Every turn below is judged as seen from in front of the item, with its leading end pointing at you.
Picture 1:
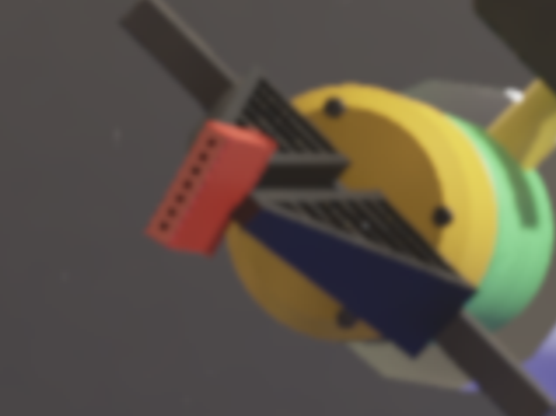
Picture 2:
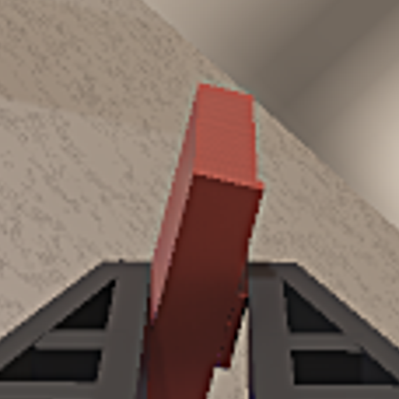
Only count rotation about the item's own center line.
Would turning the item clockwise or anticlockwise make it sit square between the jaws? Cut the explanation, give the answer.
clockwise
